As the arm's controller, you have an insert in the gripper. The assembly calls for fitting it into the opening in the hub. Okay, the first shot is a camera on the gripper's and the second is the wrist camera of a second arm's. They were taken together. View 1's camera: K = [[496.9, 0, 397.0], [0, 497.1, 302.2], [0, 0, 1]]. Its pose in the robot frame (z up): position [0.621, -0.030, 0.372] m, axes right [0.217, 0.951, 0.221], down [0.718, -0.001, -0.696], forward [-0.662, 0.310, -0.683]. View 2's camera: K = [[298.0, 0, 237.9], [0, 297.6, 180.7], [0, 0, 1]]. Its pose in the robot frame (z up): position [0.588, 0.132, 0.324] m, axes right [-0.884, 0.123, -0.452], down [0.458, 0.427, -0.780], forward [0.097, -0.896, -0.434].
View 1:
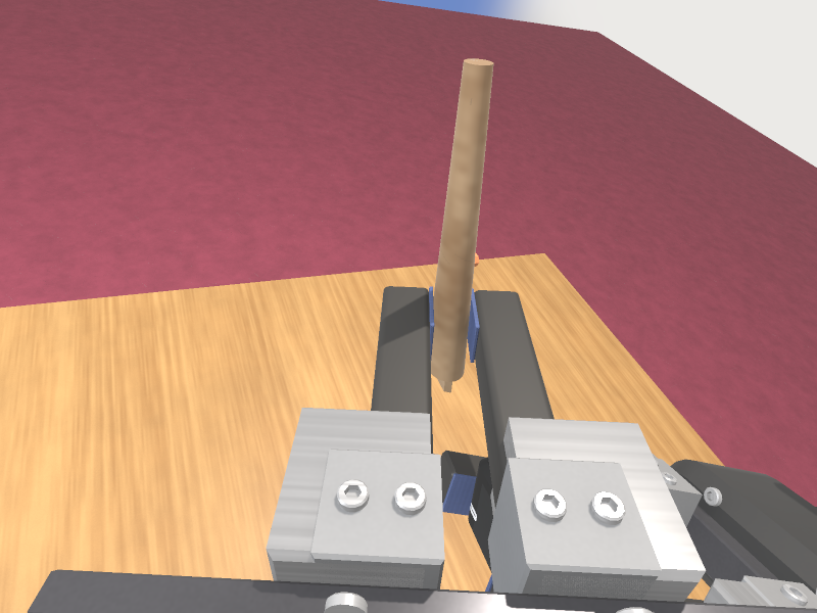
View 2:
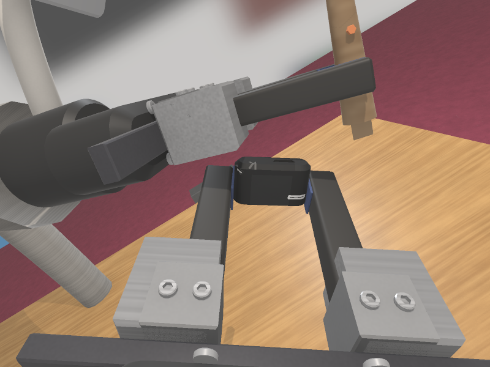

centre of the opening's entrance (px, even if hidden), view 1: [509, 477]
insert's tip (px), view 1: [442, 383]
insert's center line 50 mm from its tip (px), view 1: [460, 219]
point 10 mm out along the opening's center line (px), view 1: [518, 438]
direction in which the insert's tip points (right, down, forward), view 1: [-0.03, 0.82, 0.58]
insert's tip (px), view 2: [362, 137]
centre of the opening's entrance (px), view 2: [283, 161]
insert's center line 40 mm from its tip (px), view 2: [344, 29]
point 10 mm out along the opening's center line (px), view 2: [286, 136]
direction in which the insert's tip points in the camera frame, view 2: [0.28, 0.91, 0.30]
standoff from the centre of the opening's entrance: 8 mm
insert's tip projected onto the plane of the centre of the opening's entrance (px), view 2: [357, 155]
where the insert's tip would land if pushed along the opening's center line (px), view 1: [438, 408]
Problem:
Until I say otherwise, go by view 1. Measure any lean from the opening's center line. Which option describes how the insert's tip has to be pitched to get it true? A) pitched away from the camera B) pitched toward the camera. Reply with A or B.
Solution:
B
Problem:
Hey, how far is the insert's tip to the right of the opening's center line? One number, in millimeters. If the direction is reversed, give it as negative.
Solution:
-21
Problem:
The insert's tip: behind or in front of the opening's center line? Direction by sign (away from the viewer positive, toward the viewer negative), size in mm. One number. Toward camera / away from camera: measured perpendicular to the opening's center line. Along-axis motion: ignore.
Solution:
25
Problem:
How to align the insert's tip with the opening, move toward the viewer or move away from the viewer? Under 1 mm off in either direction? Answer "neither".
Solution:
toward
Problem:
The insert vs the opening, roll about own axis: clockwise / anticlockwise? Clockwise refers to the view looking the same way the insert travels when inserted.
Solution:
anticlockwise
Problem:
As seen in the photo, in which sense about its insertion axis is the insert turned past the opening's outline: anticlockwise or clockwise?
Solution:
anticlockwise
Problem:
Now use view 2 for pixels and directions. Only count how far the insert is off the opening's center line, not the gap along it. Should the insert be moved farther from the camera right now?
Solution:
No
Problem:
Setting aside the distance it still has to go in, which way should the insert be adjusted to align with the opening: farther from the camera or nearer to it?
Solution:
Nearer
